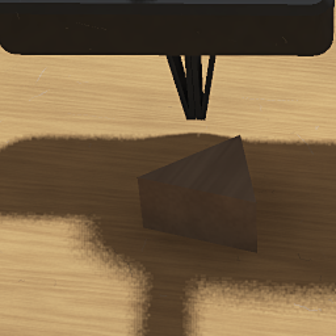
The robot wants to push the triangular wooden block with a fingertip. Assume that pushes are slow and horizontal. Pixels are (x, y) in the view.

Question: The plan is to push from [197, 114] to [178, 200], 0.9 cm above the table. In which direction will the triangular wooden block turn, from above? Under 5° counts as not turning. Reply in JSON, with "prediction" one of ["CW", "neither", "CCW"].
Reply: {"prediction": "CCW"}
